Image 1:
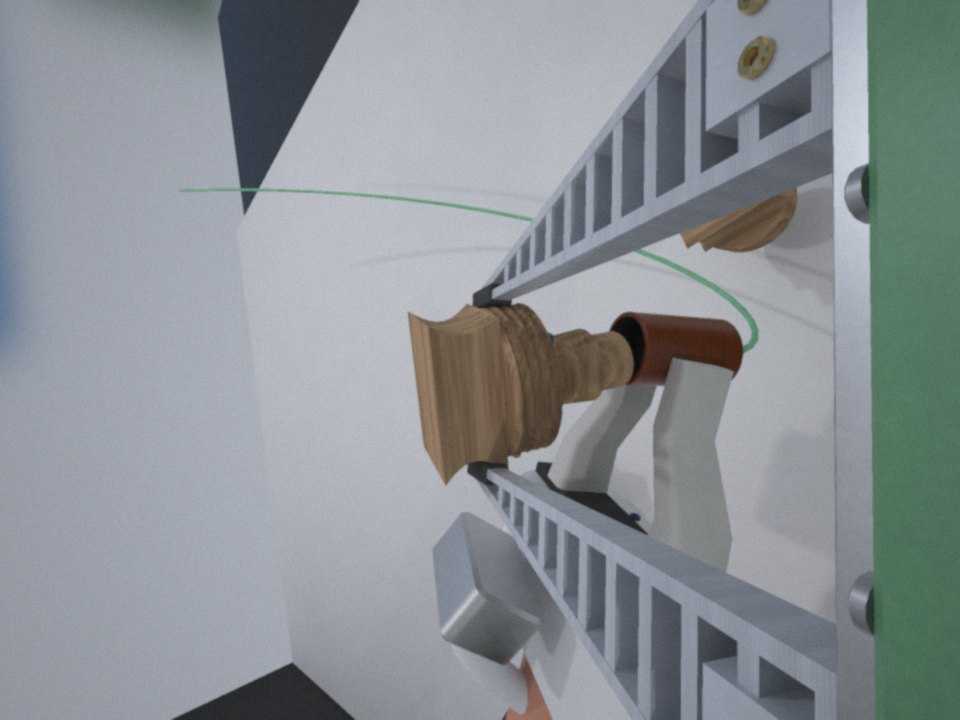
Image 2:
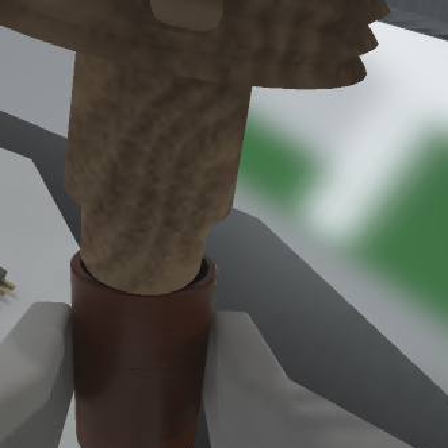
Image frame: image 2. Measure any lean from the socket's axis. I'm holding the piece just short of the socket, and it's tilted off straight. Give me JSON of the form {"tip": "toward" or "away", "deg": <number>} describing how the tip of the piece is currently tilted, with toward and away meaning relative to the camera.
{"tip": "away", "deg": 11}

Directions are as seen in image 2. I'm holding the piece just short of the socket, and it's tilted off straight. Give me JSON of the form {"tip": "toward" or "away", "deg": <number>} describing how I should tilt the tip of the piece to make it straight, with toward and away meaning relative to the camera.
{"tip": "toward", "deg": 11}

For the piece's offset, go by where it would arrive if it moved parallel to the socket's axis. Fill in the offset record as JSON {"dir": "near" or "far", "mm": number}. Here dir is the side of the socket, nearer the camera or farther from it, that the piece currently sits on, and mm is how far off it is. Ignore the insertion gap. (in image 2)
{"dir": "near", "mm": 4}

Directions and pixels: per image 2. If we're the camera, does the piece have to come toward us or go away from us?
away from us

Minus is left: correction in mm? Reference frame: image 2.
1 mm

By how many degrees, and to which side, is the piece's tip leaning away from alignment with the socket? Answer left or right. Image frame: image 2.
4 degrees, left
